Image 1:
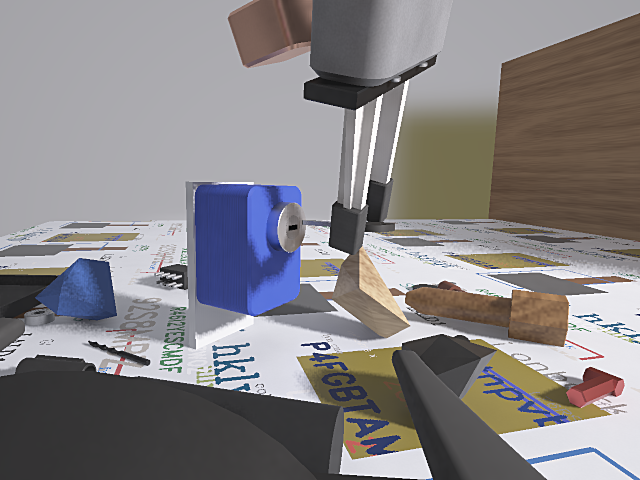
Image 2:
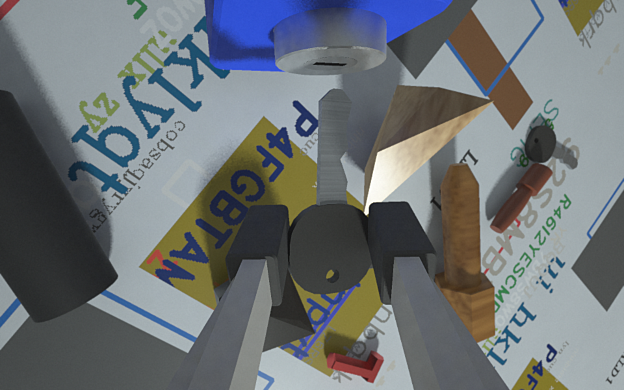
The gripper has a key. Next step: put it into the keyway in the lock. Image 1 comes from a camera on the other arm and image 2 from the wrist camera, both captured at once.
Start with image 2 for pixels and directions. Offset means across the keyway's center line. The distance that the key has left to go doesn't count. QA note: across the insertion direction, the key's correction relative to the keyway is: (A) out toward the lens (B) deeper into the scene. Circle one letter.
B
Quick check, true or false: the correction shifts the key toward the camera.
False
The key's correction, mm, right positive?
-1.3 mm
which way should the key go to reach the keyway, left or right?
left
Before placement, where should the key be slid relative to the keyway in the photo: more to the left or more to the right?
It should be slid more to the left.
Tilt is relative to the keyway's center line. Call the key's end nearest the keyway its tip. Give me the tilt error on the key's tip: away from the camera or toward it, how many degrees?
Away from the camera, 3.1°
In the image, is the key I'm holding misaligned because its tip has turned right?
Yes
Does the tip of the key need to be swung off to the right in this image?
No.
